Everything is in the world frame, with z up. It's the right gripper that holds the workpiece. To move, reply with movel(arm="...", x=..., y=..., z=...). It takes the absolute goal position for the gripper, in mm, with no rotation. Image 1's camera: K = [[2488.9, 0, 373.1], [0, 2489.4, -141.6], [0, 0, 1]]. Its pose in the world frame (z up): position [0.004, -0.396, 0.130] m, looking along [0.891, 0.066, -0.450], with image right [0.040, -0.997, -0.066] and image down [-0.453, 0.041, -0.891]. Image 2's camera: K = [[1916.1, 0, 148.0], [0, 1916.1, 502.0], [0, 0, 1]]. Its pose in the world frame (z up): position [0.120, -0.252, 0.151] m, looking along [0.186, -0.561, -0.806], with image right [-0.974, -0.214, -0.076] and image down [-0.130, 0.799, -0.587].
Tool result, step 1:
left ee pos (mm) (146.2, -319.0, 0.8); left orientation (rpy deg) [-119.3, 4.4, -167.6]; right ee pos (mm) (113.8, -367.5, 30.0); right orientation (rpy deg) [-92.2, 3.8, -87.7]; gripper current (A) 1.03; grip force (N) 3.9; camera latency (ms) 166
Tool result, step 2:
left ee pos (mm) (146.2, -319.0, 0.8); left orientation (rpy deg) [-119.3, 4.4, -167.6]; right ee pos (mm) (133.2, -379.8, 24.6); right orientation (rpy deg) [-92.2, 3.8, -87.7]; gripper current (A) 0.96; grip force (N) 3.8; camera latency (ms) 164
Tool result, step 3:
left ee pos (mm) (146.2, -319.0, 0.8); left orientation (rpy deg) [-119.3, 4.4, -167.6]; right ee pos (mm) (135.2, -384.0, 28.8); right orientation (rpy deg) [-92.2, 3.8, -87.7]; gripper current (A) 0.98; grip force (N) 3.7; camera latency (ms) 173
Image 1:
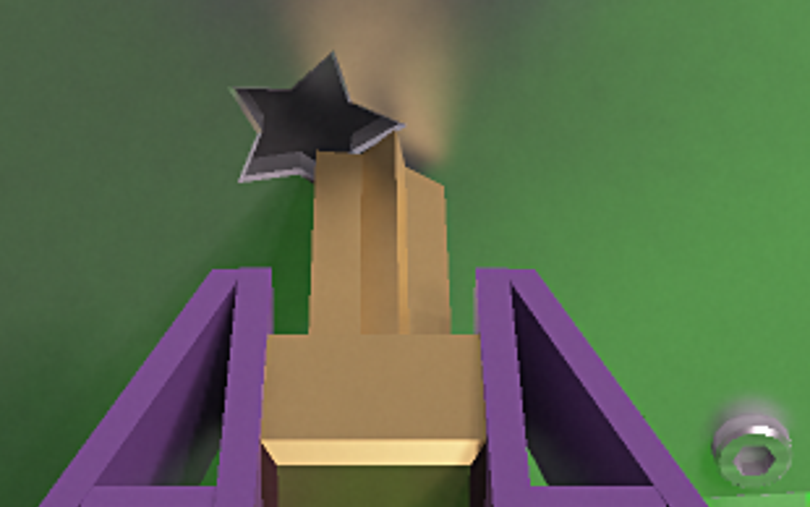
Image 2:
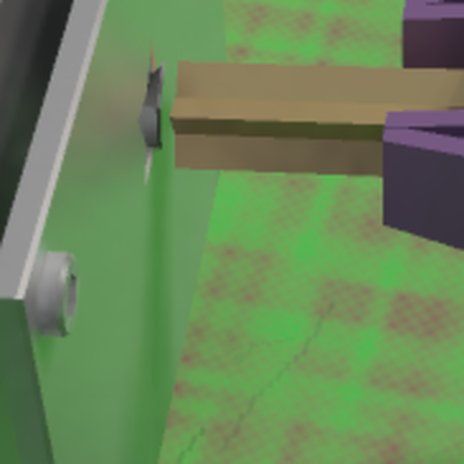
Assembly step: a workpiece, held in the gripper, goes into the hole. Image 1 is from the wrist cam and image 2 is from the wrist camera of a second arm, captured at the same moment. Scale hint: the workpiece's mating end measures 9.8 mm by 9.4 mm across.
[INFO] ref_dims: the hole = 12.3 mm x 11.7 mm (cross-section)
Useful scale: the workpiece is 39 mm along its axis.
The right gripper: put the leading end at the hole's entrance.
movel(arm="right", x=136.5, y=-379.6, z=32.9)
